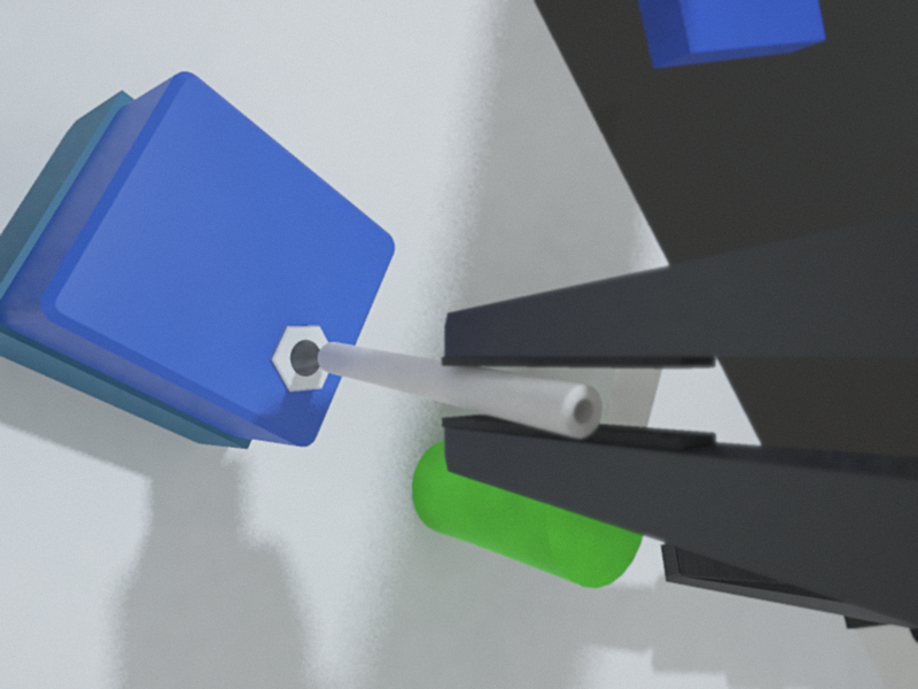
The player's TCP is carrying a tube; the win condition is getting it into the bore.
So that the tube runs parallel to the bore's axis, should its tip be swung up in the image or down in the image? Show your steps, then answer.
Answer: Tip at [332, 357]
50 mm back along its center line: [460, 385]
If it were straight, that would be at [513, 358]
The difference has a component of 26.5 px down in the image
At about 6.36 px/mm, that's 26.5 / 6.36 = 4.2 mm
Its back end leans asin(4.2 / 50) = 5° that way, so its tip points up in the image
=> Down

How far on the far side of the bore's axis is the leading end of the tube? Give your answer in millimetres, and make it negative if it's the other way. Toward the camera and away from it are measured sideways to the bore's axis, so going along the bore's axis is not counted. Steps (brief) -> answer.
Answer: Tip at [332, 357], bore at [306, 358]
Gap along the axis ≈ 9.6 mm
Pushed straight in, it lands at [306, 357]
Its miss has a component of 0.7 px away from the camera
Scale that way ≈ 3.9 px/mm
Offset = 0.7 / 3.9 = 0.2 mm
=> 0.2

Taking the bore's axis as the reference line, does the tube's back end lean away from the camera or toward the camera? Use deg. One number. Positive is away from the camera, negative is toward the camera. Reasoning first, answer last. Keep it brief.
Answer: If it were straight, the tube would be seen about 35° from end-on
It's seen about 23° from end-on
Its back end leans 35 - 23 = 12° toward the camera, so its tip points away from the camera
=> -12

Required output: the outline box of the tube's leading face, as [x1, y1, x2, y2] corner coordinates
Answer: [317, 342, 346, 372]

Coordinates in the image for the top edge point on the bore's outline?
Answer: [306, 339]

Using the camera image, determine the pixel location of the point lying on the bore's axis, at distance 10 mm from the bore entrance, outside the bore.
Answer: [332, 358]

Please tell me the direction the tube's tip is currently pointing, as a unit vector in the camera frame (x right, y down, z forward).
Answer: [-0.54, -0.07, 0.84]

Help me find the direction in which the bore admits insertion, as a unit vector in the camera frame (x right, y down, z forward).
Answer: [-0.71, 0.01, 0.71]
